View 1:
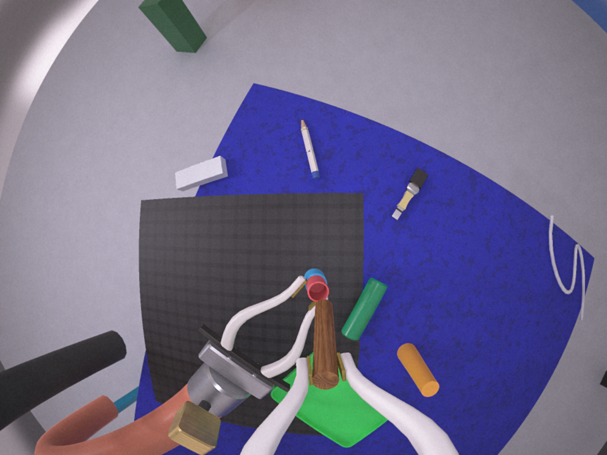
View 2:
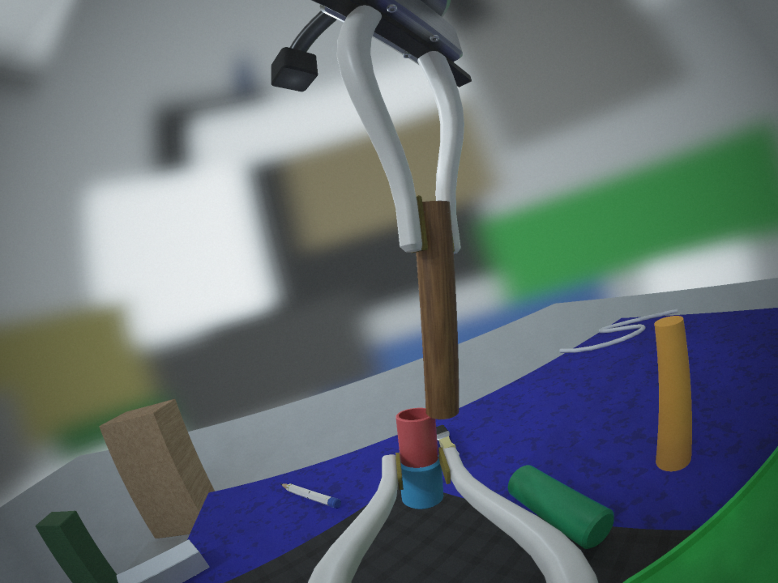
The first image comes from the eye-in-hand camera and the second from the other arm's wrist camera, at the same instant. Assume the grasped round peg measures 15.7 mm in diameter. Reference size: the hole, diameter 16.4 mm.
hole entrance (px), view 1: (318,291)
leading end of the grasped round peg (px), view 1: (323,306)
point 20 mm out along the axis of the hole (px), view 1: (320,299)
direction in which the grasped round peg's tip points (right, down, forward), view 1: [0.05, -0.19, 0.98]
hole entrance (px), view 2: (415,414)
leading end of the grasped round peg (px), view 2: (442,411)
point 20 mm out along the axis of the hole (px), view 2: (411,375)
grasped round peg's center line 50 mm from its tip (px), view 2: (438,306)
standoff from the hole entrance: 2 mm
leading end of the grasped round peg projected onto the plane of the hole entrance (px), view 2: (442,415)
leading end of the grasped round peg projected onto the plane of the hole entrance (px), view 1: (323,306)
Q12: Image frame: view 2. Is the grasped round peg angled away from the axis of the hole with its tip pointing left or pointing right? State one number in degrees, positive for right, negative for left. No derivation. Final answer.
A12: -2
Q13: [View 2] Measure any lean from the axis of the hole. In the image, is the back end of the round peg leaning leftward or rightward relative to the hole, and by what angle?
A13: Rightward, 2°
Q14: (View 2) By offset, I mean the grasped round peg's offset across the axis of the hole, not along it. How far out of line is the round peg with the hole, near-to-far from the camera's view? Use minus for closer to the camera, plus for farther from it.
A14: -6 mm
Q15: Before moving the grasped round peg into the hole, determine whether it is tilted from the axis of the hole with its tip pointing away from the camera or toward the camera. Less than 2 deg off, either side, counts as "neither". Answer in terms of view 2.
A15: away
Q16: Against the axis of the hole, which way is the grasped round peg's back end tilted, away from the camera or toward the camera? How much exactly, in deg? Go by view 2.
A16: toward, 9 deg
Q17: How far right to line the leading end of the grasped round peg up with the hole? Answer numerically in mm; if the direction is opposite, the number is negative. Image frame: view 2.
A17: -13
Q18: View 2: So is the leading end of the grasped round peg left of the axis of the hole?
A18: no
